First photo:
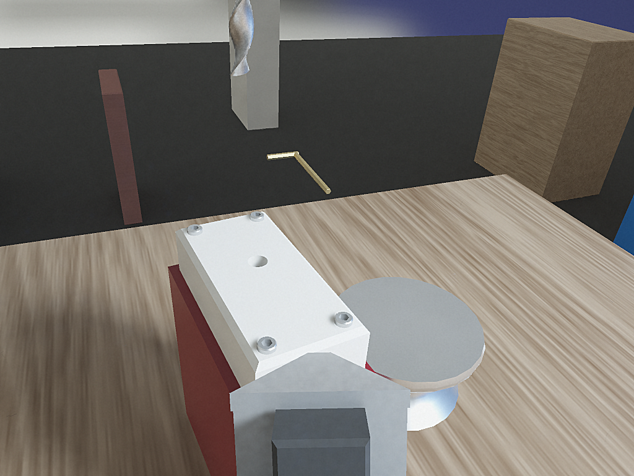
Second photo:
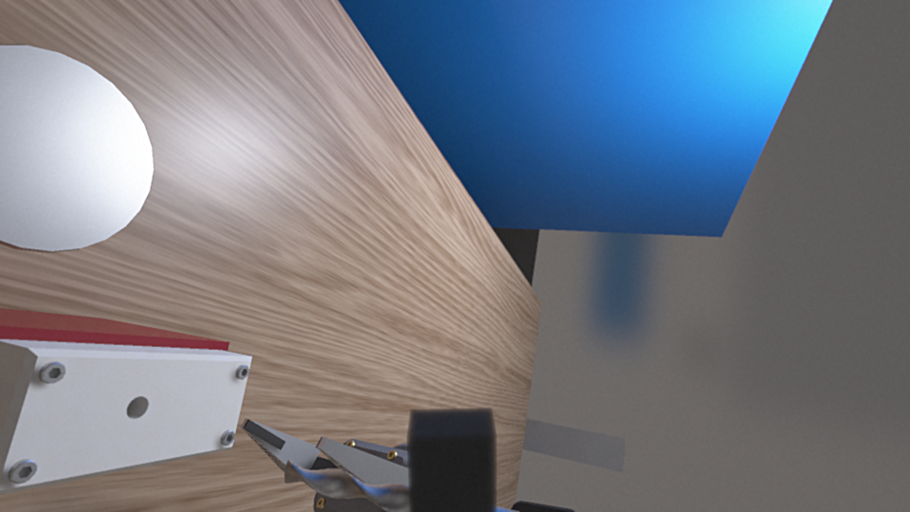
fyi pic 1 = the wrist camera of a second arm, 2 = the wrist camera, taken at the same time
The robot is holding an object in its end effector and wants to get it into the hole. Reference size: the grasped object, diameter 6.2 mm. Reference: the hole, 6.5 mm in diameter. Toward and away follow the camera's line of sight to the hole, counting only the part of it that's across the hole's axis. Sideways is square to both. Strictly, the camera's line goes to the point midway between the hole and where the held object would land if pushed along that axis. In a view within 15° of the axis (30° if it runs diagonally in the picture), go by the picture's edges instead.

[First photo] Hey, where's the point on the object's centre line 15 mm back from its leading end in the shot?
(241, 14)
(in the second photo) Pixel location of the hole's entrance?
(137, 407)
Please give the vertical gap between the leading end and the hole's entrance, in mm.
59.4 mm
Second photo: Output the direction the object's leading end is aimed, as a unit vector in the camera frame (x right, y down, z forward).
[-0.97, -0.14, 0.17]
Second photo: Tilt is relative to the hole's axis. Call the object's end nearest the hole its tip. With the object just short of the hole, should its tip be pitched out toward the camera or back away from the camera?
Back away from the camera
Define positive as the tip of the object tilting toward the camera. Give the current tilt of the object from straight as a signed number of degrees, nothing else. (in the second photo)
13
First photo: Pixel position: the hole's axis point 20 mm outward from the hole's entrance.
(257, 206)
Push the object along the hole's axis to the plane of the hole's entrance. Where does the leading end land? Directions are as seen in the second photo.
(125, 420)
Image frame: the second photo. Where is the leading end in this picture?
(287, 471)
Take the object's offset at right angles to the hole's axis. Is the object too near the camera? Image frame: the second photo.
Yes
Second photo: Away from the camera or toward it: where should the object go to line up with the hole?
Away from it
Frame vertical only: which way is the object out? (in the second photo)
Toward the bottom
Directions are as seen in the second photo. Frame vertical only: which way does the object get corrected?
Toward the top
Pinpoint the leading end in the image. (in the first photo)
(239, 72)
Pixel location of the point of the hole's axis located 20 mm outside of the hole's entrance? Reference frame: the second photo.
(185, 421)
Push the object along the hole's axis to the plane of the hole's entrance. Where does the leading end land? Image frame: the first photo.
(244, 259)
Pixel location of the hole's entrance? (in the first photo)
(257, 261)
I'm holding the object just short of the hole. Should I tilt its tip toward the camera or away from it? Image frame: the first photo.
Toward the camera.
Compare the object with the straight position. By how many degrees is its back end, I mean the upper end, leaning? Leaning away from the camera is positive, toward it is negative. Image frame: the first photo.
-13°
